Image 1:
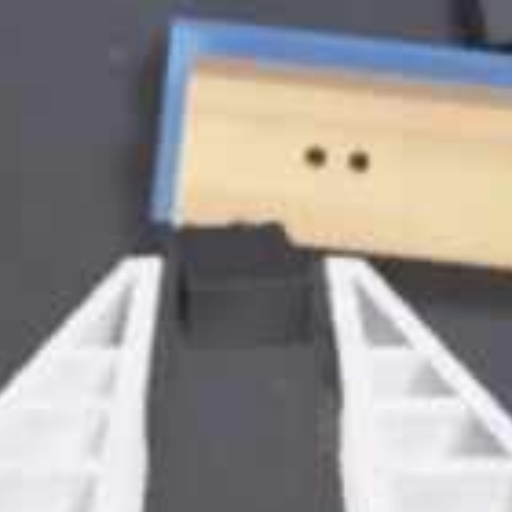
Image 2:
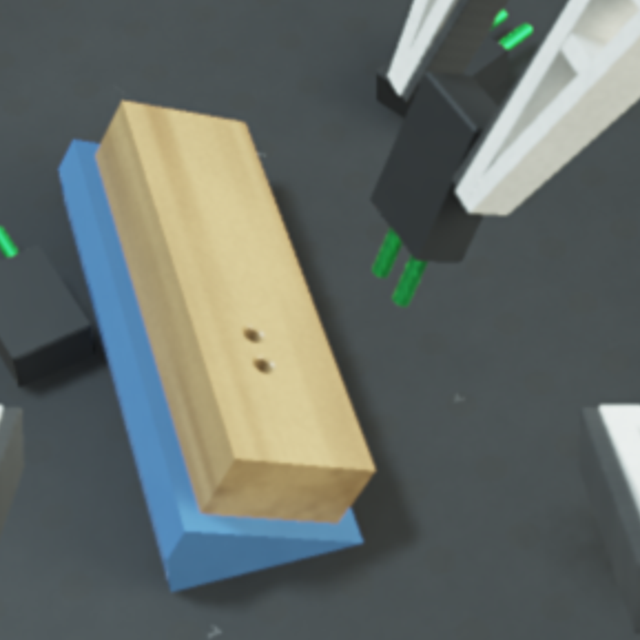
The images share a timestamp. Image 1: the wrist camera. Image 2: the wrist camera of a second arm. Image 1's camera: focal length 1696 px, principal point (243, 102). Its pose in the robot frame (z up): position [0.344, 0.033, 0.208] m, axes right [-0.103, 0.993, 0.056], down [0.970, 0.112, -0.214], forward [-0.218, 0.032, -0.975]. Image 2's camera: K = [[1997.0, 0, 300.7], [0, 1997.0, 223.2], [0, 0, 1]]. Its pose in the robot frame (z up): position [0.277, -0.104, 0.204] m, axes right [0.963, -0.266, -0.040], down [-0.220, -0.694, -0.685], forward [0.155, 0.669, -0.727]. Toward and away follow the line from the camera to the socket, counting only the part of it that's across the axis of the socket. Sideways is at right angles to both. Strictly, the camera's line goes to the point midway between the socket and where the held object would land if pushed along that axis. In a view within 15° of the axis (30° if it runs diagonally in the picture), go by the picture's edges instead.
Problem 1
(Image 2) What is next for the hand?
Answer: Tilt the grasped plug's back end 8° right and 4° to the near side, pivoting on its tip. Turn it 7° clockwise, as seen from its back end. Move the grasped plug 9.1 mm left and 10.6 mm to the far side. Then push it straight in.
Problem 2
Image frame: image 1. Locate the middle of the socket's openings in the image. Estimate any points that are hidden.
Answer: (337, 160)
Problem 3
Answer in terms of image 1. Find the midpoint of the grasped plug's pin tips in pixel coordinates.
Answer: (214, 229)
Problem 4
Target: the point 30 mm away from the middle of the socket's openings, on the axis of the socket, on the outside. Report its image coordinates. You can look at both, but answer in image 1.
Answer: (353, 254)
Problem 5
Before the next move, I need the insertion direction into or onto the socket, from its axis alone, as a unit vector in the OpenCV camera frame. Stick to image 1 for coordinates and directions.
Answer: [0.00, -0.28, 0.96]
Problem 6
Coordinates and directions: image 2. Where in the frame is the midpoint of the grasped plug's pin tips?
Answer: (390, 286)
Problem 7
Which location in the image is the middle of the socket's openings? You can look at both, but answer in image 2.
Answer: (258, 349)
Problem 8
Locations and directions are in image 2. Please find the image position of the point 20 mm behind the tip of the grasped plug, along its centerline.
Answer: (456, 138)
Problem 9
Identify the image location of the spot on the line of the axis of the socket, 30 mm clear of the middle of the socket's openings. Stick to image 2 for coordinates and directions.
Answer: (366, 173)
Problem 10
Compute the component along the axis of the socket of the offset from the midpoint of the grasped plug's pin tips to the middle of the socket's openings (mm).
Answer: 25.7 mm
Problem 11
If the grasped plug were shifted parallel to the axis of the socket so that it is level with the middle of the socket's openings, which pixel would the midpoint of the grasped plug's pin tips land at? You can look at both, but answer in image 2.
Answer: (292, 436)
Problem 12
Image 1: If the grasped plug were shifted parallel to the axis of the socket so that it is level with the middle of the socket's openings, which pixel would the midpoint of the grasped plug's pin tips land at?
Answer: (217, 152)
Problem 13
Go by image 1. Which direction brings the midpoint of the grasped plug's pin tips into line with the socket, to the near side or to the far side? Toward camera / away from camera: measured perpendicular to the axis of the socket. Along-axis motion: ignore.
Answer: Far side
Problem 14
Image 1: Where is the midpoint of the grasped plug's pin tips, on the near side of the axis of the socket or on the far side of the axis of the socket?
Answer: Near side
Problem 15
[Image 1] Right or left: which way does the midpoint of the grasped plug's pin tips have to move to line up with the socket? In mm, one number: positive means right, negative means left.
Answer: 13.8
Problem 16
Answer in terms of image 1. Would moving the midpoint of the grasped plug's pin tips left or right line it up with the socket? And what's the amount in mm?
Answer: Right, 13.8 mm
